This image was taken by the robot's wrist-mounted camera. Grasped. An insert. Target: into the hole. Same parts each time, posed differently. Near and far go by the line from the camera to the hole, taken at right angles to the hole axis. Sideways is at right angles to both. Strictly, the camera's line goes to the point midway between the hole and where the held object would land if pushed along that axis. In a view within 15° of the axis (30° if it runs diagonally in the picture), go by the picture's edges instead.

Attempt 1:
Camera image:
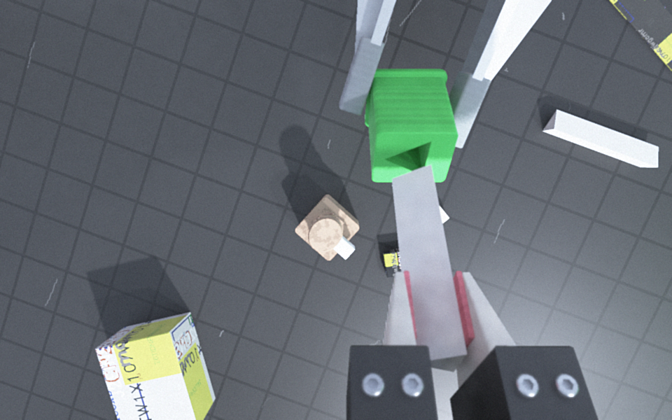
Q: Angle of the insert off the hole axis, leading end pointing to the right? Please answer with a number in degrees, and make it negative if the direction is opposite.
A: 0
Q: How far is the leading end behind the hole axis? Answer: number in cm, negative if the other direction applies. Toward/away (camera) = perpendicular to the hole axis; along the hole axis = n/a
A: 0.0
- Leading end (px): (415, 178)

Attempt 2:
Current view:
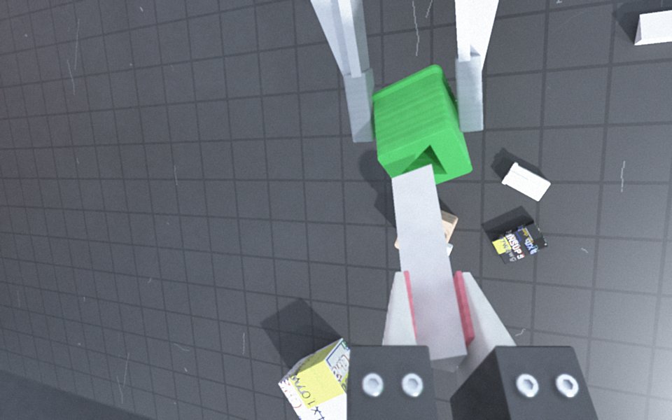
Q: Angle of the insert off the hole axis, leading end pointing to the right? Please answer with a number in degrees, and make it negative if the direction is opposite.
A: 0
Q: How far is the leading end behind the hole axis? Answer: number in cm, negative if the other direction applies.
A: -0.4
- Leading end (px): (415, 178)

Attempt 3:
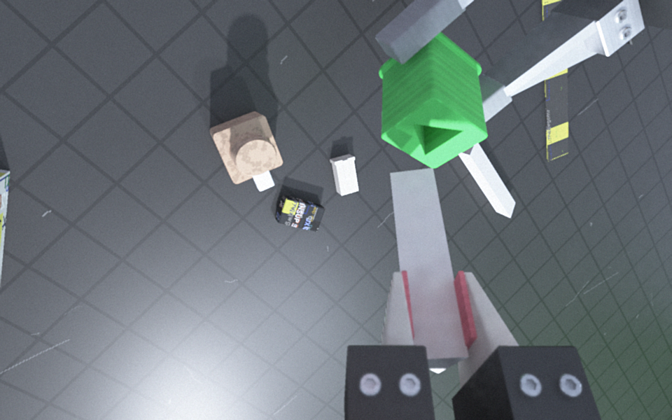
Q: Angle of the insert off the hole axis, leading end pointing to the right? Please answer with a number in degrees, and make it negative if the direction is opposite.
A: -5
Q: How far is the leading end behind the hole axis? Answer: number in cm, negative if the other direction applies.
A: 0.6
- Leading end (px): (411, 178)

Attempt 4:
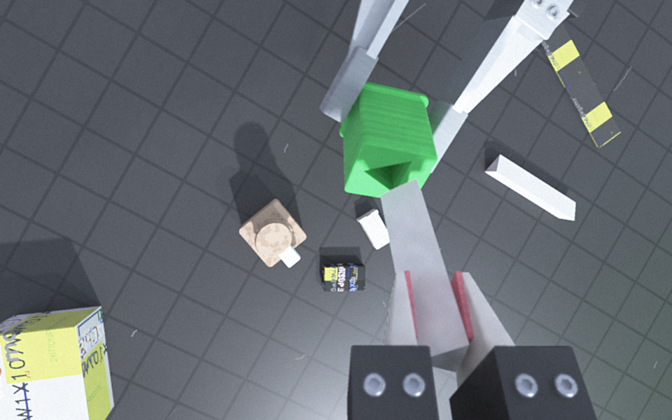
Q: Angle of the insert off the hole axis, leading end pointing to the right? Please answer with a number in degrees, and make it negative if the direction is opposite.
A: -4
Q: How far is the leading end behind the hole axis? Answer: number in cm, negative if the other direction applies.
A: 0.4
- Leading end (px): (403, 194)

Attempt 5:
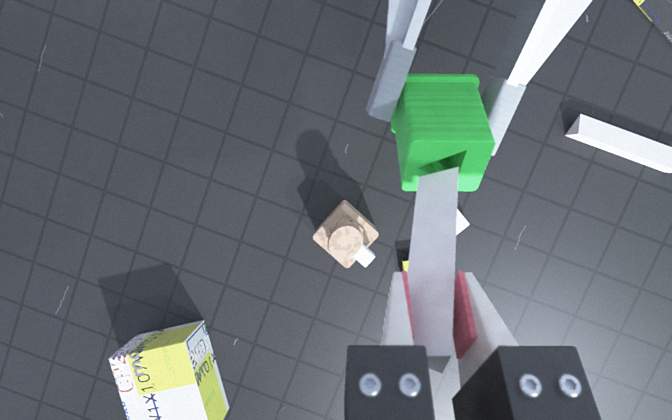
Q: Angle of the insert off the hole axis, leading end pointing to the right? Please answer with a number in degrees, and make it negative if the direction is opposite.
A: 11
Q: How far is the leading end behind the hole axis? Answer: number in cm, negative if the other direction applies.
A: 0.1
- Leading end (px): (442, 179)

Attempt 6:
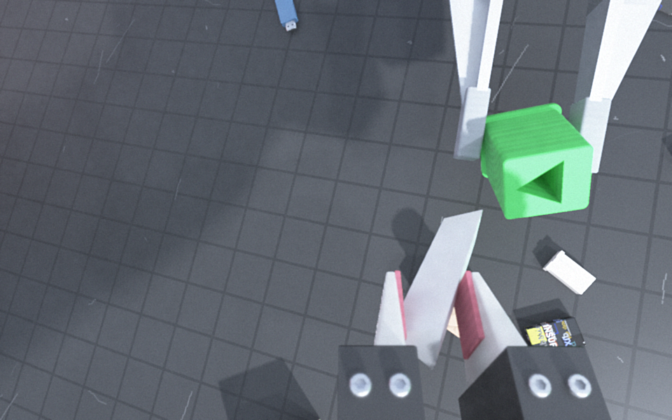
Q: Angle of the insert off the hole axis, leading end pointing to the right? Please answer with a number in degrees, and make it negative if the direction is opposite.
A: 15
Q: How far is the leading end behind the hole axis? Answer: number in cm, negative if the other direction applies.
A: 0.1
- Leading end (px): (466, 224)

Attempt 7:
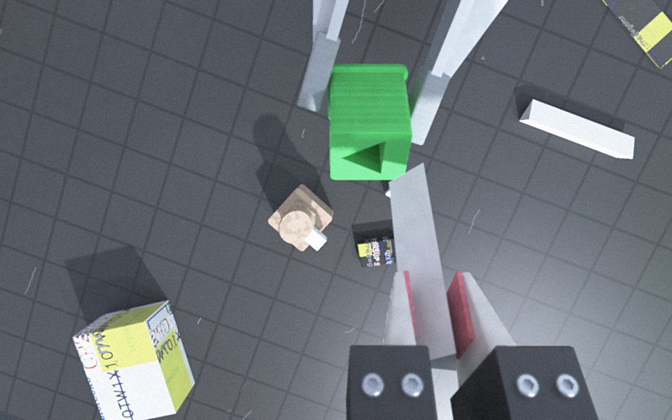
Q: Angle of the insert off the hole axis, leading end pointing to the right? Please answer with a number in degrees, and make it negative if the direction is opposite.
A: -1
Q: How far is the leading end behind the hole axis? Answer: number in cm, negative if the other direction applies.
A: 0.3
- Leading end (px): (412, 178)

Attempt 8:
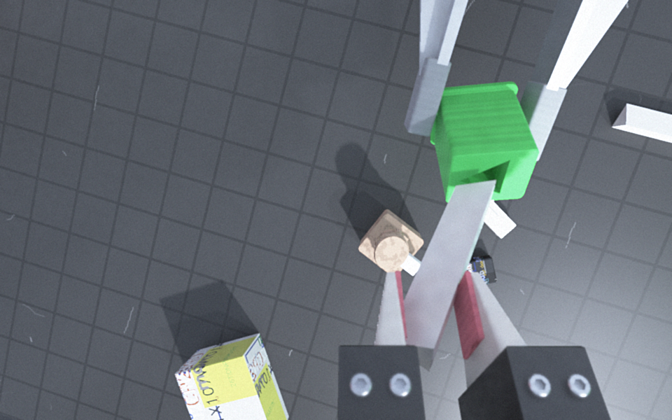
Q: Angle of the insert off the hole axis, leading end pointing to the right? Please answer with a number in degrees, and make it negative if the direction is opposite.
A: 23
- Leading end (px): (479, 192)
